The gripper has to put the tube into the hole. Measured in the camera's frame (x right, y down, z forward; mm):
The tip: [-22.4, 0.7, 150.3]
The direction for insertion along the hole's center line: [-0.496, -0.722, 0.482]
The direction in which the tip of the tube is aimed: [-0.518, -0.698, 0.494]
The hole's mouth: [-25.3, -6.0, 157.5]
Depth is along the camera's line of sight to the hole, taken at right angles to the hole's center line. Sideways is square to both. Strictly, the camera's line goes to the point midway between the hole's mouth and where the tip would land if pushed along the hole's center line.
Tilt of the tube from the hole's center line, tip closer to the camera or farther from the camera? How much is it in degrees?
1° farther
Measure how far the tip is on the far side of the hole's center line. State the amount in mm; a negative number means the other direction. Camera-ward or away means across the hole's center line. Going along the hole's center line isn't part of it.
-2.6
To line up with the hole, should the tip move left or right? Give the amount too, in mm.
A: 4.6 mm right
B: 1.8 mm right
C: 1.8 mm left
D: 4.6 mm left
B
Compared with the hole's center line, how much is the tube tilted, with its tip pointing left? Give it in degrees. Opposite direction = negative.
2
